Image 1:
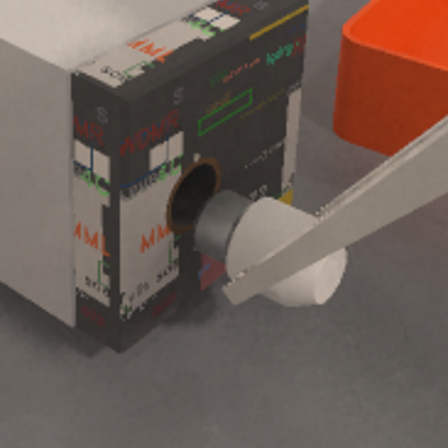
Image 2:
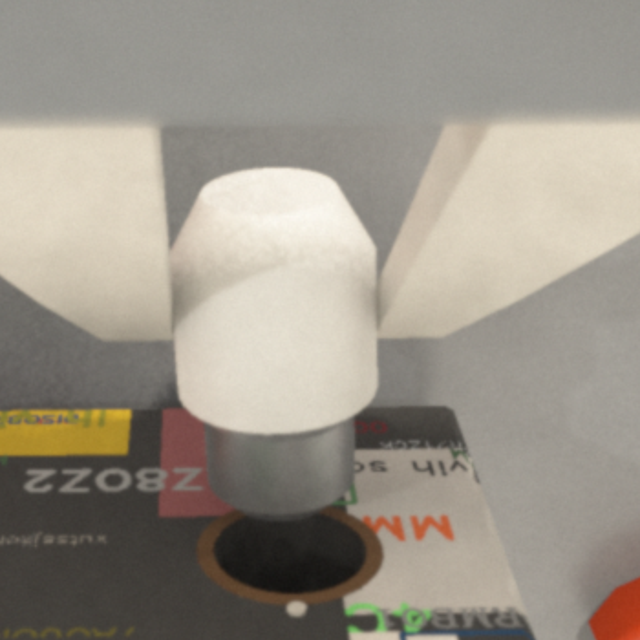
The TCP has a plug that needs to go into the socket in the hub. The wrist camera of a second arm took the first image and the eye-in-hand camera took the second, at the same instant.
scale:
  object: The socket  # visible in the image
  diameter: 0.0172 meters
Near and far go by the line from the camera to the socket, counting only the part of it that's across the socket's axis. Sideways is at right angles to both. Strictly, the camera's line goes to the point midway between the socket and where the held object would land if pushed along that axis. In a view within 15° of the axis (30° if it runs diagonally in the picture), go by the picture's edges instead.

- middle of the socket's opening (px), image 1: [194, 195]
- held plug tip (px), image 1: [207, 217]
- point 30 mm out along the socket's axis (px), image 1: [289, 245]
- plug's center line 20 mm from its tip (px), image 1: [273, 248]
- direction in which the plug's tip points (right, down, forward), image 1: [-0.85, -0.28, 0.44]
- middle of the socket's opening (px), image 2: [289, 549]
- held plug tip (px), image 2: [282, 493]
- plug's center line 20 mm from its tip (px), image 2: [275, 335]
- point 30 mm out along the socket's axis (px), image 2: [294, 304]
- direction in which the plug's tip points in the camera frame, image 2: [0.05, 0.91, 0.42]
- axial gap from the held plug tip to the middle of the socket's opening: 4 mm
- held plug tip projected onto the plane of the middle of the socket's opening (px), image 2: [281, 524]
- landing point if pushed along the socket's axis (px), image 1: [195, 211]

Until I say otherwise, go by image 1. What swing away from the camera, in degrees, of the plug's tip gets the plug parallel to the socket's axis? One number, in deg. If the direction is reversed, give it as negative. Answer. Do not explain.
2

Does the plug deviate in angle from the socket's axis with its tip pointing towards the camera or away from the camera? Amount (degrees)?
2° towards

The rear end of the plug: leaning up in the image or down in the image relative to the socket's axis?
up

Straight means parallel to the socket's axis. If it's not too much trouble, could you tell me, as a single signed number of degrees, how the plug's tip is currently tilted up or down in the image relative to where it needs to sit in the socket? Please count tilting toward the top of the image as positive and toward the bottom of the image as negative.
-3°

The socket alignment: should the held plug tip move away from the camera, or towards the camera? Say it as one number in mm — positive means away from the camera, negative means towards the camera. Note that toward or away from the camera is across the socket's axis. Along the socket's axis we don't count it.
-4

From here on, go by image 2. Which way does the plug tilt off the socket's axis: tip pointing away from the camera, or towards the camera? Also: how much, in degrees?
1° away

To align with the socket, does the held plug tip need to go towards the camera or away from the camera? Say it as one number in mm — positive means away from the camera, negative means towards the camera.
-5
